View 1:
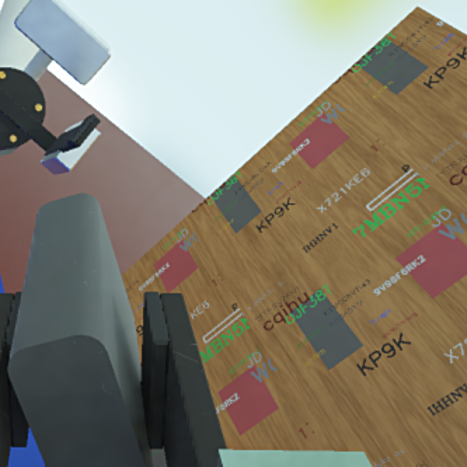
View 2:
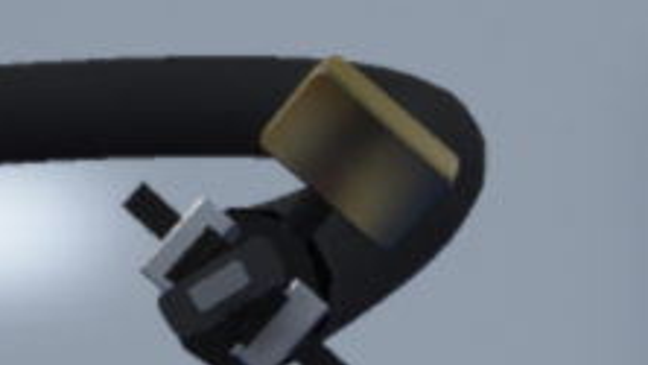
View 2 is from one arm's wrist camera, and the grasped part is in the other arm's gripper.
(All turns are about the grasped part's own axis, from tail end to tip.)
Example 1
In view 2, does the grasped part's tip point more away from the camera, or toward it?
Toward
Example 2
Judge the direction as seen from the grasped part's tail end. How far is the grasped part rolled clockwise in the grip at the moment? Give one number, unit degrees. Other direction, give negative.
-17
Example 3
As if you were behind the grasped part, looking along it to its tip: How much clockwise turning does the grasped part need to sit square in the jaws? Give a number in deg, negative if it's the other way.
+17
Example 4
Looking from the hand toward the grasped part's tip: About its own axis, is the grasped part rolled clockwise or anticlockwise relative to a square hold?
Anticlockwise
